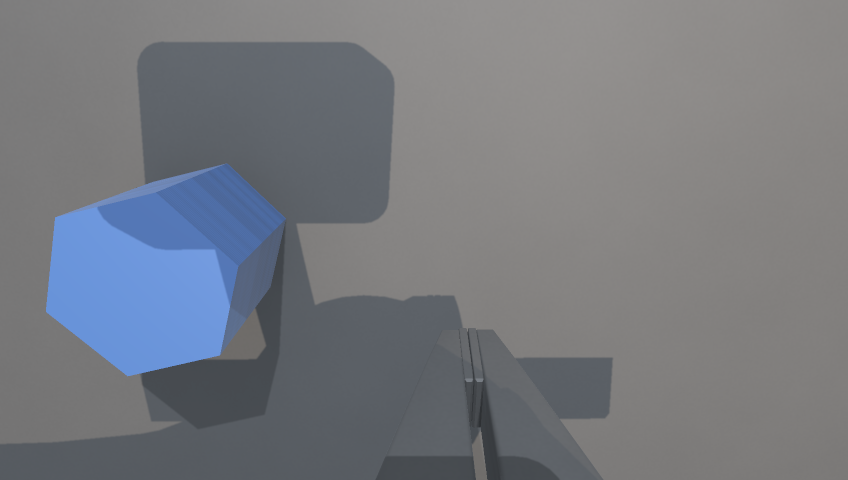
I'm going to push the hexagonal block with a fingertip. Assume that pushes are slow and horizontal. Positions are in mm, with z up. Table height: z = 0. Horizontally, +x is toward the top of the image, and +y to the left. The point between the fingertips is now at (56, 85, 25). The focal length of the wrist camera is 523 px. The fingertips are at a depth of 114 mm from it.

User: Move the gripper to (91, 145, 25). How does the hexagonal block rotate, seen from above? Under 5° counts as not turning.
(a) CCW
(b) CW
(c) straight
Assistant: a

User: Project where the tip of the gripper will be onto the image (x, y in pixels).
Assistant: (169, 196)

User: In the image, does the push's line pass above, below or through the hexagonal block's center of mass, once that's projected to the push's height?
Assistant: Above it
